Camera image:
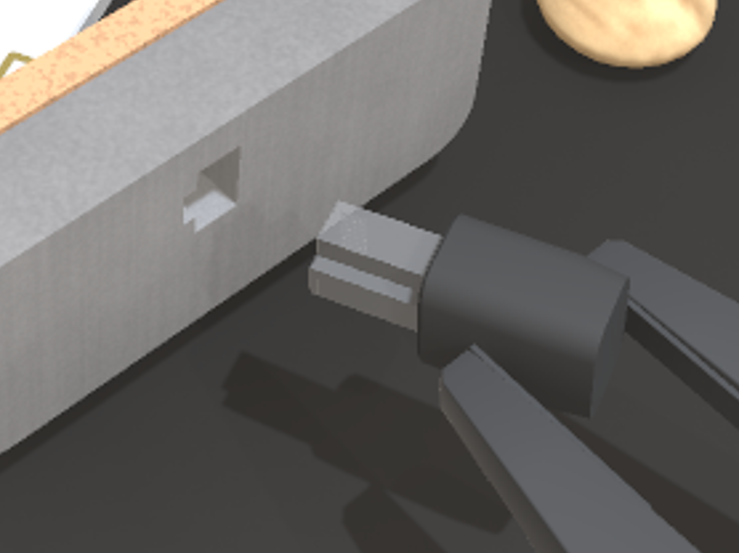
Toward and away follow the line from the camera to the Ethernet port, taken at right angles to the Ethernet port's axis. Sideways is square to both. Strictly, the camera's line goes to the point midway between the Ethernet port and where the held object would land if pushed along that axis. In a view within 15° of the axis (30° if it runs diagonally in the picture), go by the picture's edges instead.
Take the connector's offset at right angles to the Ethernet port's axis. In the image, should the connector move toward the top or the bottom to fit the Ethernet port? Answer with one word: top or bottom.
bottom

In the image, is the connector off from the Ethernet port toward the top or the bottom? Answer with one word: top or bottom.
top

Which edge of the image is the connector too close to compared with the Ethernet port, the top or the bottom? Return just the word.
top

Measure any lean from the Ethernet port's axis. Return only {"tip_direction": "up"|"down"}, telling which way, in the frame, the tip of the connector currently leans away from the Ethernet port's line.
{"tip_direction": "down"}

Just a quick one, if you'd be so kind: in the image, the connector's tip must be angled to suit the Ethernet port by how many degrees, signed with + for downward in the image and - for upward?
-23°

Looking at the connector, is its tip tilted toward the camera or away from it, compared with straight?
toward
